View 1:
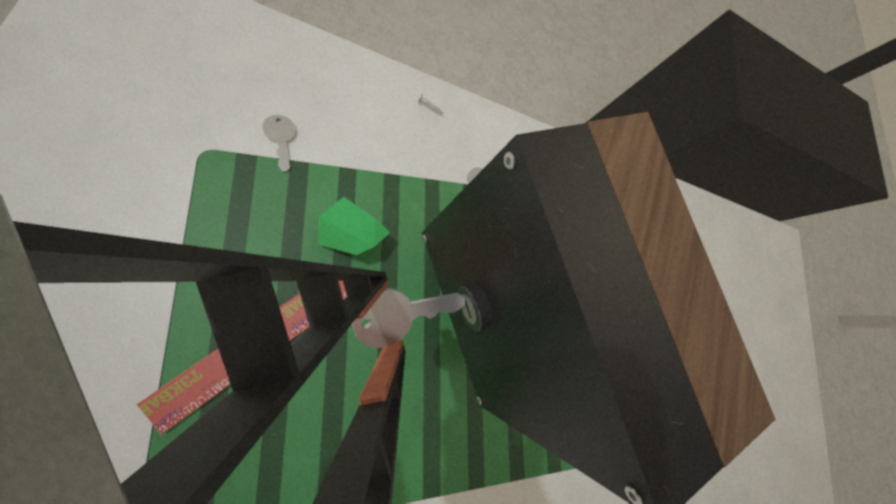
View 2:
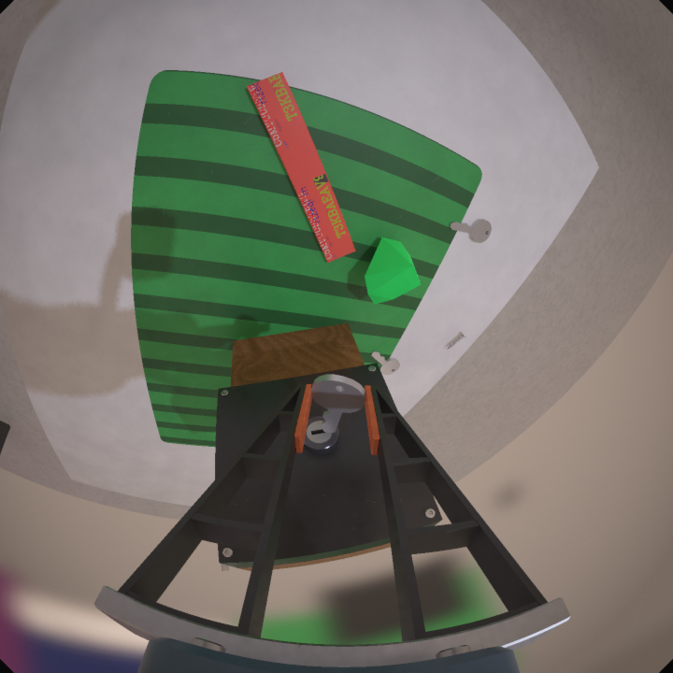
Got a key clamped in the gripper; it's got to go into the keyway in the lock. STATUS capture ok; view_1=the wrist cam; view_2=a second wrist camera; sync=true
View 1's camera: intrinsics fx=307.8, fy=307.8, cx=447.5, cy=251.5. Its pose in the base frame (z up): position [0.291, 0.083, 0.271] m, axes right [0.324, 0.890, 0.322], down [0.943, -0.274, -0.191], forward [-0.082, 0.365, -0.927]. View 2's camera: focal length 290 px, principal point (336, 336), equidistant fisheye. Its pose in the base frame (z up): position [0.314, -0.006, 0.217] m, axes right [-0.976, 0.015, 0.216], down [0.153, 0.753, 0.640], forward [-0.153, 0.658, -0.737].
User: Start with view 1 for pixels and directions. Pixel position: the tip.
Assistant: (463, 301)

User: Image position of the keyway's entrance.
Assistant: (467, 309)

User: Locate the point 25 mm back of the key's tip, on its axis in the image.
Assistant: (414, 311)

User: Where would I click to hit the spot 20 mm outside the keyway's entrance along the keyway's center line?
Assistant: (429, 324)

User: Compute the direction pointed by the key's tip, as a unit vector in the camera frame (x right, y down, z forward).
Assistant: [0.88, -0.11, 0.46]

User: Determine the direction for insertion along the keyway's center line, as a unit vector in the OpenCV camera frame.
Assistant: [0.89, -0.27, 0.37]

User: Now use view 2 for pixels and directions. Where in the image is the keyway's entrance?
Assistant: (319, 431)

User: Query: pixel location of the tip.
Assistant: (327, 430)

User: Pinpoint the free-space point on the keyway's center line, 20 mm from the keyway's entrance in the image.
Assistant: (317, 412)

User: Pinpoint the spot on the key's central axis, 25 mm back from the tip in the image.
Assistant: (333, 409)

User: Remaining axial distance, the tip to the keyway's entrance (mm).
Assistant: 0.9 mm

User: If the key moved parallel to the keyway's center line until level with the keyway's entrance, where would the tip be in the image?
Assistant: (327, 431)

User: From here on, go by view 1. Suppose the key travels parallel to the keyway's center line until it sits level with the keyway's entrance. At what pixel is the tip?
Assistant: (465, 300)

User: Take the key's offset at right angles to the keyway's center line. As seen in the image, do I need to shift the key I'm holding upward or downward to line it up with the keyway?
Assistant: downward

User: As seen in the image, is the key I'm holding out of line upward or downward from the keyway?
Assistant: upward

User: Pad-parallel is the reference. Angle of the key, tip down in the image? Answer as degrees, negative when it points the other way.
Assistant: 8.4

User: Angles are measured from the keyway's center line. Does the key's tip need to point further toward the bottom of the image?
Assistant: No

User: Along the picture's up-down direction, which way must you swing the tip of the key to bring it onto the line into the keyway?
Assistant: Upward

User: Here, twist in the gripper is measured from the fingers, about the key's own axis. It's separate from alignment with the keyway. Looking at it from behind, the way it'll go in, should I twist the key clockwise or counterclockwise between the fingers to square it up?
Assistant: counterclockwise

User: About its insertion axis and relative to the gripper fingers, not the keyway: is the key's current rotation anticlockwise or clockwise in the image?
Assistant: clockwise

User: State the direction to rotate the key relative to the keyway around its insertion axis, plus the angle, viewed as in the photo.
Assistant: counterclockwise, 24.9°

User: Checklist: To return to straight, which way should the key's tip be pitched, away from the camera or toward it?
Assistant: The tip should be pitched 7.9° toward the camera.

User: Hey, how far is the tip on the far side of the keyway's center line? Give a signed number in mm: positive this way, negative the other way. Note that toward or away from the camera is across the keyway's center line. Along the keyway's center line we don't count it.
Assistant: -1.3

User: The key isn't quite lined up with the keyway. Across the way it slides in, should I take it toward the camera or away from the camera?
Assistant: away

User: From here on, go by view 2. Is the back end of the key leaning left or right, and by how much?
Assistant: Right, 9.0°
